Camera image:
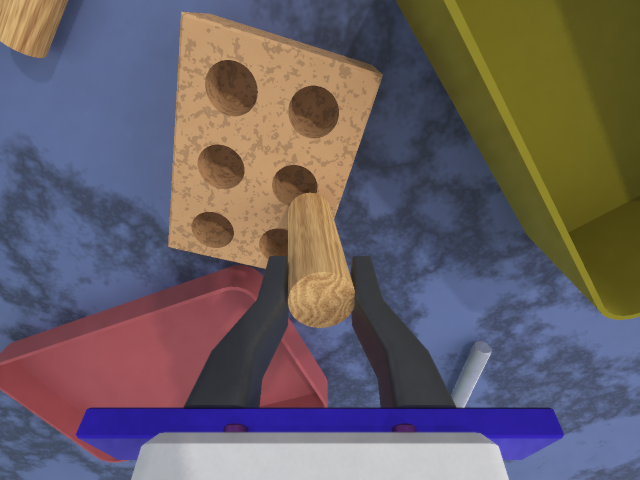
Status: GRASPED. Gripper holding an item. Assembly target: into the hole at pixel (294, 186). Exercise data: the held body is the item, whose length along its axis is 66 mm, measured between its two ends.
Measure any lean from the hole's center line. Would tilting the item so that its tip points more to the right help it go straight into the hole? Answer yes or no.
yes
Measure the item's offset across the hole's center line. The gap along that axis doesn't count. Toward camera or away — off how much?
10 mm away from the camera.
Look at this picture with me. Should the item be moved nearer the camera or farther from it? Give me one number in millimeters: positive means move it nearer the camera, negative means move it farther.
+10 mm
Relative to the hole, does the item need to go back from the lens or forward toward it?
Forward toward the lens, 10 mm.
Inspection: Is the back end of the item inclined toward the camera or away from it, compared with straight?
The back end is inclined 6° toward the camera.
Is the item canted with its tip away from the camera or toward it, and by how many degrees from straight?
Tip away from the camera, 6°
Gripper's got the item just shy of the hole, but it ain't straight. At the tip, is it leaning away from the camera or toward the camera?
Away
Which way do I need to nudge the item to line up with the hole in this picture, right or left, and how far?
Left, 8 mm
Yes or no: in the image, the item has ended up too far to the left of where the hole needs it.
No
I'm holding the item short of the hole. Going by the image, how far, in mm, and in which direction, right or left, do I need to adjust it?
8 mm, left
